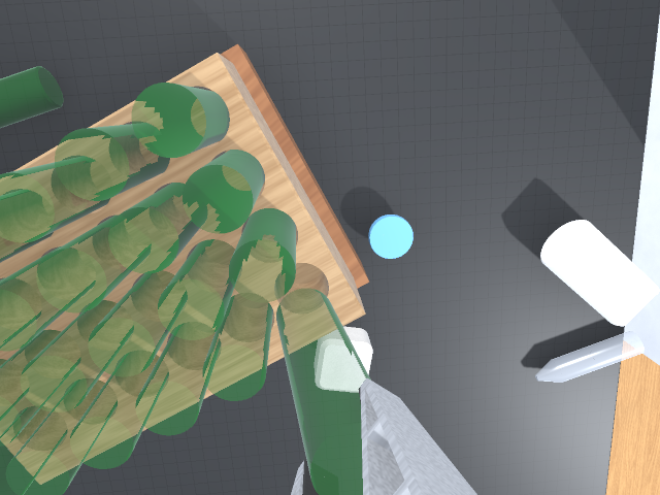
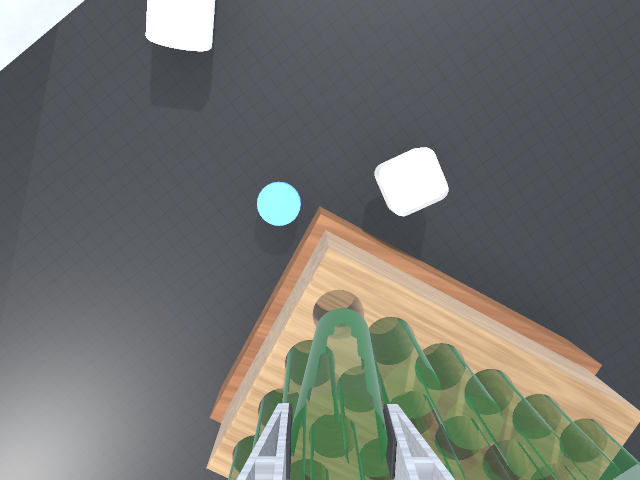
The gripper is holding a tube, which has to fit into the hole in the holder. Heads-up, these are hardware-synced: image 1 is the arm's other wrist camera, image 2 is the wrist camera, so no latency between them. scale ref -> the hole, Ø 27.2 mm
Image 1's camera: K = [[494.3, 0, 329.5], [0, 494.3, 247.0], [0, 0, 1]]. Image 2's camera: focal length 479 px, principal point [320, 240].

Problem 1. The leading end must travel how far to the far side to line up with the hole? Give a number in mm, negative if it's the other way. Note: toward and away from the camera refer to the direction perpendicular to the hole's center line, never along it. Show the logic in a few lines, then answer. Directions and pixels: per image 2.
Image 2: leading end at [342, 334], hole at [338, 314]
Image 1: leading end at [304, 314], hole at [301, 288]
Let g be the gap along the axis, d the offset away from image 2's camera, and s the offset to the right in image 2
s ≈ 0.2 mm
In image 2 it looks 9.1 mm out along the axis: 0.33 g + 0.94 d = 9.1
In image 1 it looks 11.2 mm out along the axis: 0.35 g - 0.38 d + 0.86 s = 11.2
Solving: g = 30.4 mm, d = -1.0 mm
Answer: +1.0
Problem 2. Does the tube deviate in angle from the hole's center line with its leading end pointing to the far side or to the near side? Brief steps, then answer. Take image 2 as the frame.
If it were straight, the tube would be seen about 22° from end-on
It's seen about 16° from end-on
Its back end leans 22 - 16 = 6° to the near side, so its leading end points to the far side
Answer: Far side
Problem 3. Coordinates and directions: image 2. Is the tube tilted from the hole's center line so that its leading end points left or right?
Right
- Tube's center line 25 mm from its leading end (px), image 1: [313, 338]
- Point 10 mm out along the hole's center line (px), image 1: [301, 296]
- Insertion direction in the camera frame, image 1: [-0.06, -0.27, 0.96]
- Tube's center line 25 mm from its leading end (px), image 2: [341, 351]
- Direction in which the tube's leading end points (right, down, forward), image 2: [0.06, -0.08, 1.00]
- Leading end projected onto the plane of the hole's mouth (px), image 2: [338, 312]
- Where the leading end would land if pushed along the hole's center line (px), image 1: [303, 289]
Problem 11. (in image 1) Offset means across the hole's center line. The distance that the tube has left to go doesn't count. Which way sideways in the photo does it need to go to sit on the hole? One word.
left
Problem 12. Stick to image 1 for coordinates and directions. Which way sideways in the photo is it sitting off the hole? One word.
right
